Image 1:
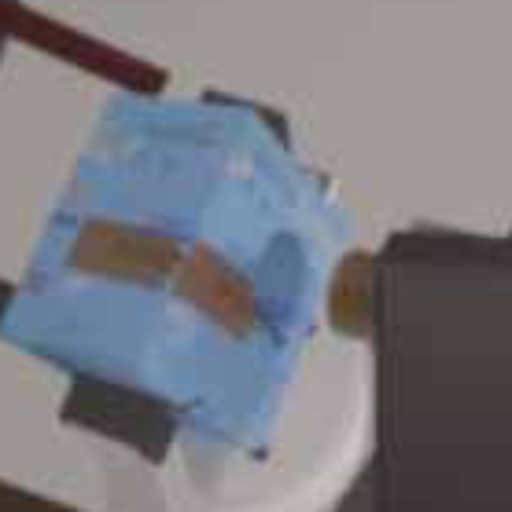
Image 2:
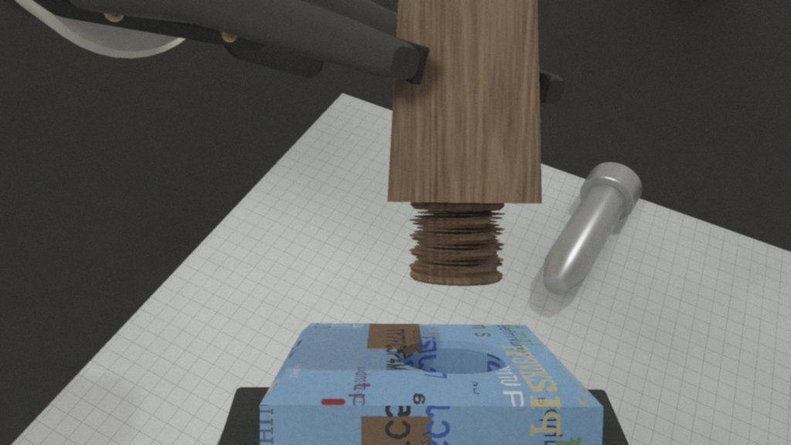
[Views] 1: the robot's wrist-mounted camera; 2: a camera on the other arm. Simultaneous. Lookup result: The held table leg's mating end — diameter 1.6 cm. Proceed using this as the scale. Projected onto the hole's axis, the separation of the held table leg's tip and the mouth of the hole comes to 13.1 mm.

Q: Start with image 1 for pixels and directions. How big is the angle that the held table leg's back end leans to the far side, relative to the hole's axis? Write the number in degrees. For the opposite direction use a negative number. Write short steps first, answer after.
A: If it were straight, the held table leg would be seen about 61° from end-on
It's seen about 61° from end-on
Its back end leans 61 - 61 = 0°
=> 0
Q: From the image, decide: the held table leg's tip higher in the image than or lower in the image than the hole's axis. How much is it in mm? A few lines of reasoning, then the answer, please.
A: Tip at [347, 292], hole at [284, 278]
Gap along the axis ≈ 13.1 mm
Pushed straight in, it lands at [285, 278]
Its miss has a component of 0.2 px toward the bottom of the picture
Scale that way ≈ 5.6 px/mm
Offset = 0.2 / 5.6 = 0.0 mm
=> 0.0 mm
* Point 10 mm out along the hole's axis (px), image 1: [332, 288]
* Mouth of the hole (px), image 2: [454, 355]
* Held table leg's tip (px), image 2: [455, 278]
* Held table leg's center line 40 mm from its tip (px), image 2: [460, 32]
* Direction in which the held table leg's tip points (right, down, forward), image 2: [-0.01, 1.00, 0.08]
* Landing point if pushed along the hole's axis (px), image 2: [454, 356]
